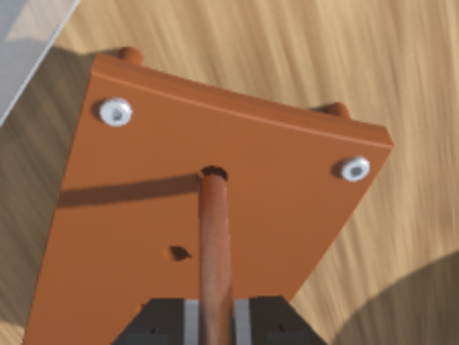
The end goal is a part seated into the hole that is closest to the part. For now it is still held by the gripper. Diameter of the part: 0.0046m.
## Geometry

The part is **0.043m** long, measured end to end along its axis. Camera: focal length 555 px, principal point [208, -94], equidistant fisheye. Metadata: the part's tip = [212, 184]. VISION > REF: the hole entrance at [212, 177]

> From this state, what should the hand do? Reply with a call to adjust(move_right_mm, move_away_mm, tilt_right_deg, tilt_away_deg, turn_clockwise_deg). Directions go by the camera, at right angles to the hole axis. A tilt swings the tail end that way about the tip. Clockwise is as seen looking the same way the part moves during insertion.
adjust(0.0, -0.7, -1, 0, 0)

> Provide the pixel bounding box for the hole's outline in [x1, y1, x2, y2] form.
[197, 166, 227, 187]

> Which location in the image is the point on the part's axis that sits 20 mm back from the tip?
[215, 276]

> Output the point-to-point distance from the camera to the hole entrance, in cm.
9.7 cm

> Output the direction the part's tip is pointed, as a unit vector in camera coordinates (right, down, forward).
[-0.02, -0.25, 0.97]

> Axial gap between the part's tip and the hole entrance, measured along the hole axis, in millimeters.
1 mm

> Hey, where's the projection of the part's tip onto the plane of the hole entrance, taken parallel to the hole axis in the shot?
[211, 180]

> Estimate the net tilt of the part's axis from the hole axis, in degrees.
0.9 degrees
